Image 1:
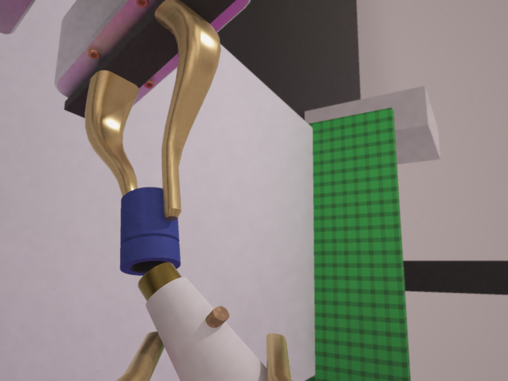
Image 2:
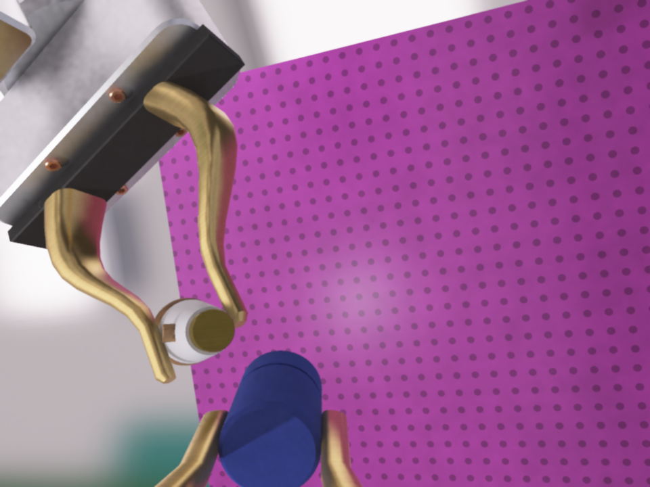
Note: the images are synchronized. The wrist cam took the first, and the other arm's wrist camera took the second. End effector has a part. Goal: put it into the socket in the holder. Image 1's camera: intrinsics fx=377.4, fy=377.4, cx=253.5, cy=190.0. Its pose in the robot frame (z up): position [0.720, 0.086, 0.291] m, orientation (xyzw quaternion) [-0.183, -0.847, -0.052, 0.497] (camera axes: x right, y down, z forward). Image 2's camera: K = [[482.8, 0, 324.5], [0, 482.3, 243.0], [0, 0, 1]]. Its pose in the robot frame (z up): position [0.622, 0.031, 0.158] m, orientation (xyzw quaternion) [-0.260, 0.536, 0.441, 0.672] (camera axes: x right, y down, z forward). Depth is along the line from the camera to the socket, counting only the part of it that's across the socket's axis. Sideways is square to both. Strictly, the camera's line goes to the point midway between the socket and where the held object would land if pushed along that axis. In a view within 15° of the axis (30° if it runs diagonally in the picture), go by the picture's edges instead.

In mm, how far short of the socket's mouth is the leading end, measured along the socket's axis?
8.1 mm
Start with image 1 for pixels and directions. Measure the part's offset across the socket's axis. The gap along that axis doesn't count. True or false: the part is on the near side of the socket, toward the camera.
True
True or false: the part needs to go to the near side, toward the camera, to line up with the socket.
False
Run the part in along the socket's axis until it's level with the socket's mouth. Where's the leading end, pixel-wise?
x=154, y=244
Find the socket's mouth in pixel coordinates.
x=151, y=267
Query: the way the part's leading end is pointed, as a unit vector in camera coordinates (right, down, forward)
[-0.61, -0.70, 0.37]
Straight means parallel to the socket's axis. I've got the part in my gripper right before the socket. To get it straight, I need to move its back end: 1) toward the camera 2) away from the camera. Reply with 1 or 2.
2
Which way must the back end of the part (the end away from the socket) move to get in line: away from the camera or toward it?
Away from the camera
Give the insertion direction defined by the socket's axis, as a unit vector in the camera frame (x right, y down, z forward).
[-0.15, -0.88, 0.45]
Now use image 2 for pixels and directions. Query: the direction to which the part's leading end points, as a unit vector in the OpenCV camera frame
[0.38, -0.17, -0.91]
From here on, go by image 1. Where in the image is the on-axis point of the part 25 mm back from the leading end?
x=210, y=358
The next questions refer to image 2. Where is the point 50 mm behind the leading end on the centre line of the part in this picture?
x=188, y=331
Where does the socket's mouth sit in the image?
x=281, y=389
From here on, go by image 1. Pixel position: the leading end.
x=155, y=274
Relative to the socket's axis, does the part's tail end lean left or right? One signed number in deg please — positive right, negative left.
+28
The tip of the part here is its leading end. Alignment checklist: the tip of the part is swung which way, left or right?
left
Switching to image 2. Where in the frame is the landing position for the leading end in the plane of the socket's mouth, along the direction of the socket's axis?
x=205, y=342
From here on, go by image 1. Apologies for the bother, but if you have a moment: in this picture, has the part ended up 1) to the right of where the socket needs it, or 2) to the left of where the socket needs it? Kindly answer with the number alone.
1
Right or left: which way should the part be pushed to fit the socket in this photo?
It should be pushed to the left.
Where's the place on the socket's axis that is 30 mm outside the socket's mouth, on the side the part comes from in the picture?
x=153, y=373
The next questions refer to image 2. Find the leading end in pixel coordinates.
x=214, y=330
